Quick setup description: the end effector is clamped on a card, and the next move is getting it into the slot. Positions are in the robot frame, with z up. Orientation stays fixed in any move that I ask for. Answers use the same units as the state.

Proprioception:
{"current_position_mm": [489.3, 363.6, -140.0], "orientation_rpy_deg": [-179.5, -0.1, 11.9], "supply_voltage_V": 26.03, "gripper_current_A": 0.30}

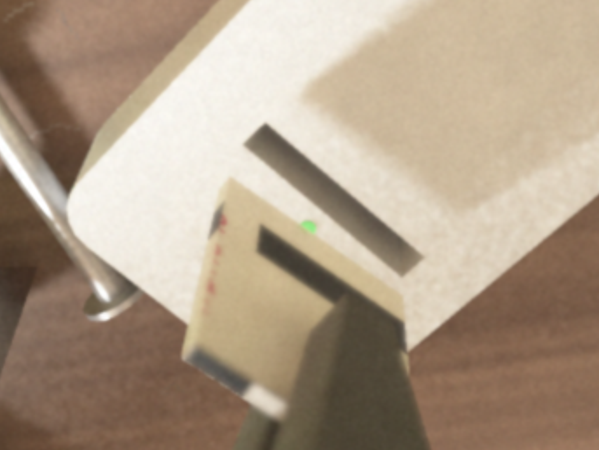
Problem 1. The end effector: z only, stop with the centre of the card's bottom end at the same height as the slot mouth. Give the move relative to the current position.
[0.0, 0.0, -10.2]
